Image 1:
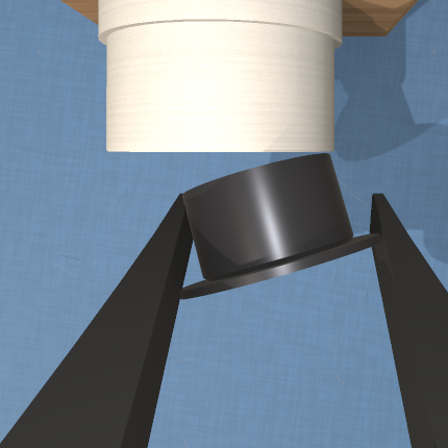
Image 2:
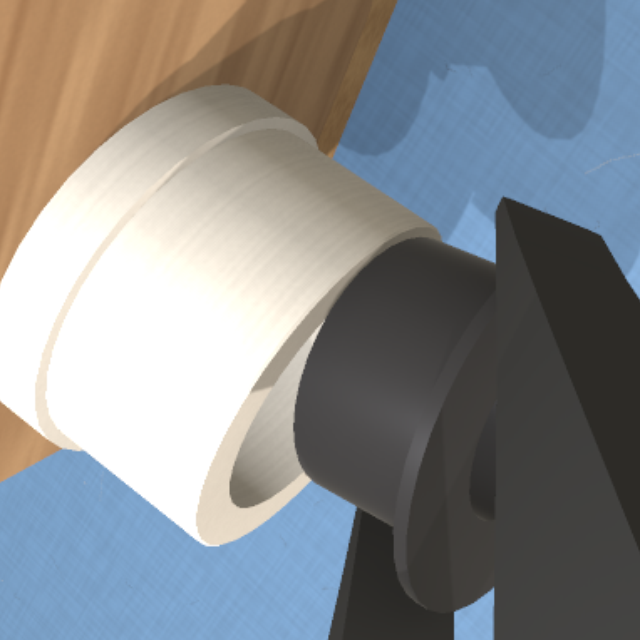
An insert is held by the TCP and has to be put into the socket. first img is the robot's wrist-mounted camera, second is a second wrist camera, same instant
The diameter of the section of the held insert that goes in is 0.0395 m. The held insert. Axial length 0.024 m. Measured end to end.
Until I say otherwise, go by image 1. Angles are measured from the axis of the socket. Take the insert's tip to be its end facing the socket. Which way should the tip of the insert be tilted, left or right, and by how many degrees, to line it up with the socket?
Right, 15.0 degrees
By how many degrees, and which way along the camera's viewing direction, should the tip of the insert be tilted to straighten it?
9.0° toward the camera
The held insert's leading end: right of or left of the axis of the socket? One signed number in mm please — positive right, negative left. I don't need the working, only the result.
9.0
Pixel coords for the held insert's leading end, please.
x=257, y=175
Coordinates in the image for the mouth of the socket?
x=222, y=151
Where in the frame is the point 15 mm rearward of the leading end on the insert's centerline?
x=272, y=232
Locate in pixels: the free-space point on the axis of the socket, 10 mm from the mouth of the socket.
x=222, y=190
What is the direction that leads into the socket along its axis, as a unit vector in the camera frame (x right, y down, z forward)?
[0.00, -1.00, 0.02]
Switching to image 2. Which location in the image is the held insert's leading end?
x=385, y=363
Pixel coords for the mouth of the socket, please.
x=330, y=385
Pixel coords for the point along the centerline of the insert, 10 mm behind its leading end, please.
x=440, y=389
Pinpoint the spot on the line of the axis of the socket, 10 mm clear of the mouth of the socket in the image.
x=382, y=423
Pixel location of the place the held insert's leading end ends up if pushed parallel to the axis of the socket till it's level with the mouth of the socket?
x=352, y=339
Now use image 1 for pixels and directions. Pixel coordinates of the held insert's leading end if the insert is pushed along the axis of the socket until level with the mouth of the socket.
x=257, y=151
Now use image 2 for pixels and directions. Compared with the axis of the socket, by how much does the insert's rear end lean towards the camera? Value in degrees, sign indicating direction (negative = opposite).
15.5
